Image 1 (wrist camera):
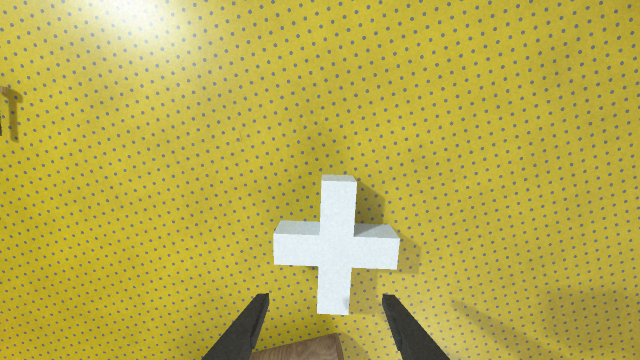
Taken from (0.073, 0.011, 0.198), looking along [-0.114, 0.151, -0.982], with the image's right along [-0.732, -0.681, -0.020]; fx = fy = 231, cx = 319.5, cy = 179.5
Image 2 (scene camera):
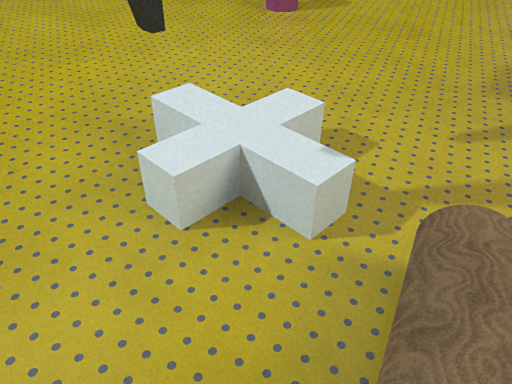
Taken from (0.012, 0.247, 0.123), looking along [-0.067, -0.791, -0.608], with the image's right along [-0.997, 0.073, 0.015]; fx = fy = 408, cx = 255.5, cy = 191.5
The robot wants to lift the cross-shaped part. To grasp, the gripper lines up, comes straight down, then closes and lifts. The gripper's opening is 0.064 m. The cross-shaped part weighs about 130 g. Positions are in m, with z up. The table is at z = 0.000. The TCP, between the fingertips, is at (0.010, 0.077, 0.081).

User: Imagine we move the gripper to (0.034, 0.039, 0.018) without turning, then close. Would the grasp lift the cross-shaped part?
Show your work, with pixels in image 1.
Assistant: Open fingertips: (296, 194) and (376, 194)
Their height above the table: 0.018 m
Way in: clear.
The fingers overlap it by 0.011 m from their tips.
Width at the pads: 0.026 m
Once gripped, the pads press on it head-on.
Weight: about 130 g
Center of mass: (334, 243), 0.044 m horizontally from the middle of where it's gripped
The pads can hold that.
Answer: Yes

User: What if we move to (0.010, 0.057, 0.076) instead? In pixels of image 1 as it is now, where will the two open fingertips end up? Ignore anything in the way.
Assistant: (294, 269) and (405, 269)

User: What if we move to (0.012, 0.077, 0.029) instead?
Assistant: (283, 250) and (364, 251)

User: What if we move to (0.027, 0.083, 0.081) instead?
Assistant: (239, 286) and (352, 286)

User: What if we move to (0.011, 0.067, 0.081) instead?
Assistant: (280, 284) and (394, 285)

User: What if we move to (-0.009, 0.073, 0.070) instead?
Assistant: (300, 299) and (403, 300)

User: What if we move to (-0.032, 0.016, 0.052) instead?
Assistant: (386, 248) and (482, 248)

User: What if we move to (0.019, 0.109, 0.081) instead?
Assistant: (223, 323) and (332, 324)
